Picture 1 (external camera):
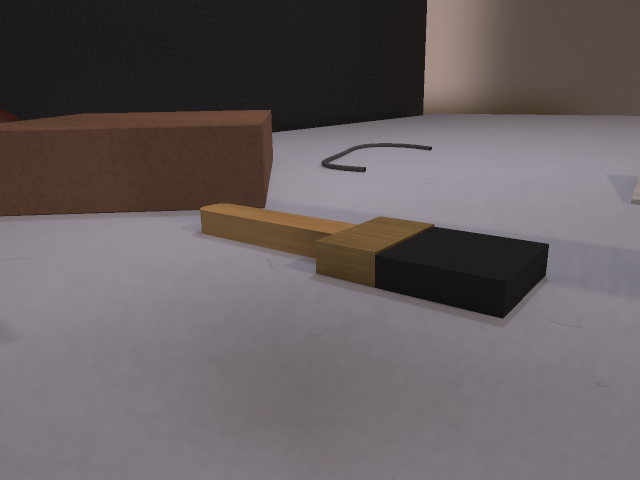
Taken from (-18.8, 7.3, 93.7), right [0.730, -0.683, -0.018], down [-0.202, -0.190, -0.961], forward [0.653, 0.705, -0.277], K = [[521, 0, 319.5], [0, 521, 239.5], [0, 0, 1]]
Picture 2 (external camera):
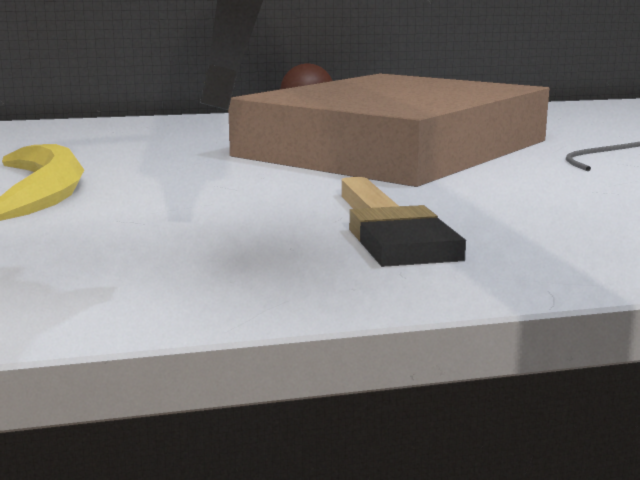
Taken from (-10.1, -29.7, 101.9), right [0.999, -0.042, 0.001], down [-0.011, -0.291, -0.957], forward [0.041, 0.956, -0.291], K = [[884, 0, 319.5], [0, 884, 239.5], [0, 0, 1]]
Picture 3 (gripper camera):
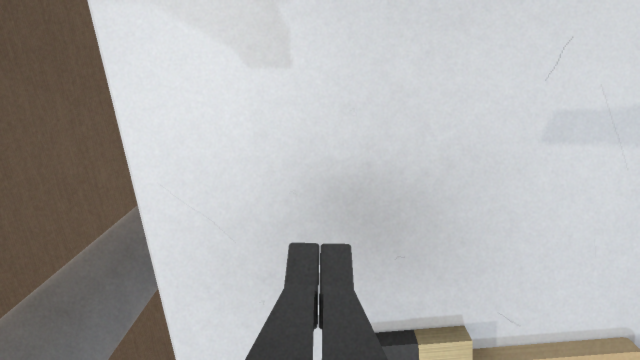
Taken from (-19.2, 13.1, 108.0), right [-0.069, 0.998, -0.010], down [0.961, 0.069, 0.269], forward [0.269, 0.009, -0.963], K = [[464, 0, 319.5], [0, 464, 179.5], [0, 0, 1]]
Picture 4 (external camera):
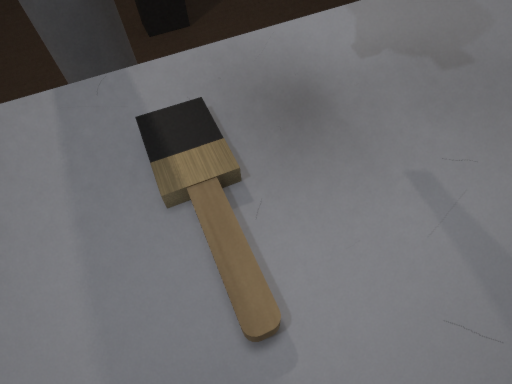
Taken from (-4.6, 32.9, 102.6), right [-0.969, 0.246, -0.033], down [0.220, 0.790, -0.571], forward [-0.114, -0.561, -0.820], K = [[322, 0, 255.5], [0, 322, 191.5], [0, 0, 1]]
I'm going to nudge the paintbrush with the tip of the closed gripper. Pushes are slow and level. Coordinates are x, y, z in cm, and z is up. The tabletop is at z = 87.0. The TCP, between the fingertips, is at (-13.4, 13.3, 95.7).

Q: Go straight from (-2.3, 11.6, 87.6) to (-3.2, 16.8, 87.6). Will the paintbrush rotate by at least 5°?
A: No.
